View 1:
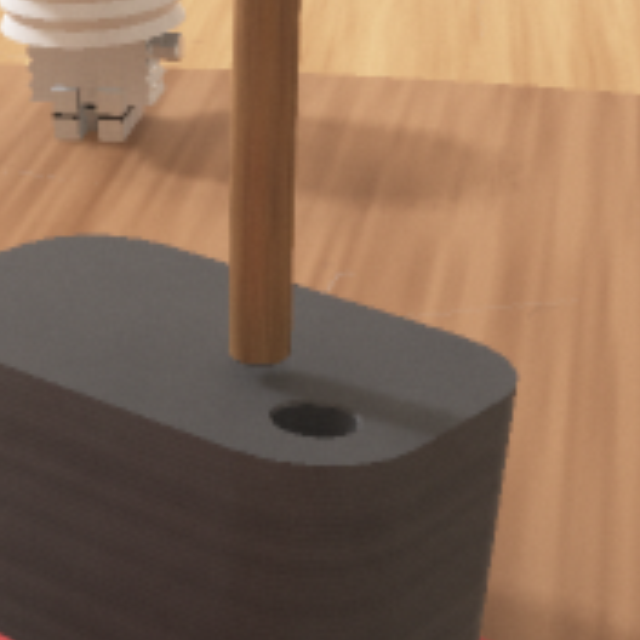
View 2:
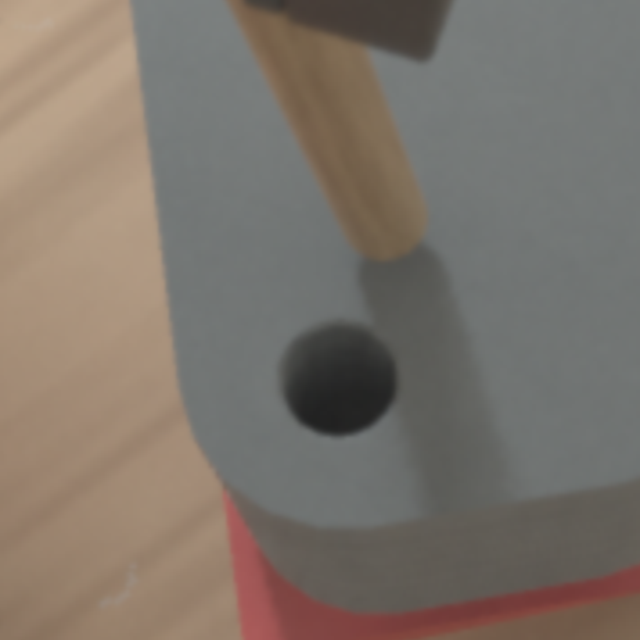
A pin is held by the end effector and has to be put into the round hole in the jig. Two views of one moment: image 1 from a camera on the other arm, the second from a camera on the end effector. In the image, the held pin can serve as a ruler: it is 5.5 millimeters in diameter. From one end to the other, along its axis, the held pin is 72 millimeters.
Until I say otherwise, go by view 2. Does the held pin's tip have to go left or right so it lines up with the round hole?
Left
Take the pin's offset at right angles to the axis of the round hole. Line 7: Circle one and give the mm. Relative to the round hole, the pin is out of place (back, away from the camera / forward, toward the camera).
Back, away from the camera, 8.9 mm
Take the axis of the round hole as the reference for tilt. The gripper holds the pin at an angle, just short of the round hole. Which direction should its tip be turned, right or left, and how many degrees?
Left, 5.2 degrees
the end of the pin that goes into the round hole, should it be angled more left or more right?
left
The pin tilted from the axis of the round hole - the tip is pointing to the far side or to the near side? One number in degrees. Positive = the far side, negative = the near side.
-1.3
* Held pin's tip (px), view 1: (260, 354)
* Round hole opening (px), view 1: (315, 418)
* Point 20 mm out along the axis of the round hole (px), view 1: (339, 187)
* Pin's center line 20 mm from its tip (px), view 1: (263, 136)
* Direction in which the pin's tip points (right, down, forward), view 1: [-0.08, 0.85, 0.52]
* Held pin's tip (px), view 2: (385, 221)
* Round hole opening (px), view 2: (339, 379)
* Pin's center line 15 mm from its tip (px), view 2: (345, 129)
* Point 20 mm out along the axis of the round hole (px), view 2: (309, 276)
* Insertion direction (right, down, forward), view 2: [0.03, 0.38, 0.92]
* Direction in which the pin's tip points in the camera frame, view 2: [0.13, 0.38, 0.92]
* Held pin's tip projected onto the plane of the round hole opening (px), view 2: (386, 230)
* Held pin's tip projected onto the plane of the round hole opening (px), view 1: (258, 373)
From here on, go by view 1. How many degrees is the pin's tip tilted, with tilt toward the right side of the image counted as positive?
3.8°
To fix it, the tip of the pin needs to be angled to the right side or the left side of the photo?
It needs to be angled to the left side.
